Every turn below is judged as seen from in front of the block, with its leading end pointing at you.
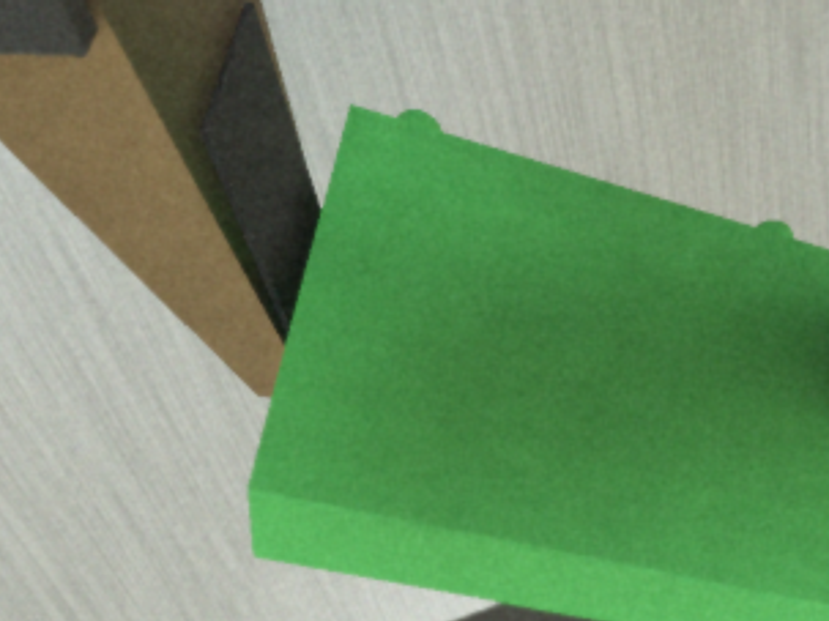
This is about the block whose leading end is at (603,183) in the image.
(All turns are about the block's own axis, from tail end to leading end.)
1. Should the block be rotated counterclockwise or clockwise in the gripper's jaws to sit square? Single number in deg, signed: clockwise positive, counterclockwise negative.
16.7
